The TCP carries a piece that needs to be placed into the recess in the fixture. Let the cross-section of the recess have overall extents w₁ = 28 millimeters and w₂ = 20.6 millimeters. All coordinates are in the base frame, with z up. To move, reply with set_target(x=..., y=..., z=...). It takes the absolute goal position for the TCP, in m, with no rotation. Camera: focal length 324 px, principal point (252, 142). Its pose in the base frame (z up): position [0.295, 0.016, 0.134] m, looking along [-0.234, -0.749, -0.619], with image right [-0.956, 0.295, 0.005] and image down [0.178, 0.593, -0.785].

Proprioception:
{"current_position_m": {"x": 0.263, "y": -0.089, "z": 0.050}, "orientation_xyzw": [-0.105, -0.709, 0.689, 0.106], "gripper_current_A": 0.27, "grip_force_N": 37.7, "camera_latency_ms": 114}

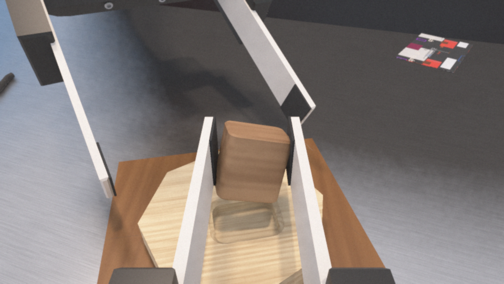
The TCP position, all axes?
{"x": 0.263, "y": -0.089, "z": 0.050}
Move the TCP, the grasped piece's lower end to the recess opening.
set_target(x=0.264, y=-0.085, z=0.038)
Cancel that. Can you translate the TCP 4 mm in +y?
set_target(x=0.263, y=-0.085, z=0.050)
